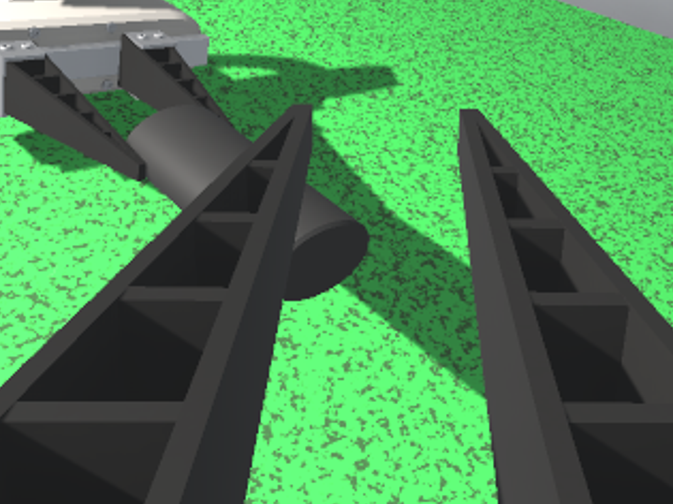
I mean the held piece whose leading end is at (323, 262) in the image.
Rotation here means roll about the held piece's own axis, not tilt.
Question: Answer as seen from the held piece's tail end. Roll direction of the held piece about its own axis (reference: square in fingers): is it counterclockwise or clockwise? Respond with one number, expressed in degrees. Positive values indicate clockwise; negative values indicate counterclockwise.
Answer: +4
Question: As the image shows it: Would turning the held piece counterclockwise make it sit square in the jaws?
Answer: no
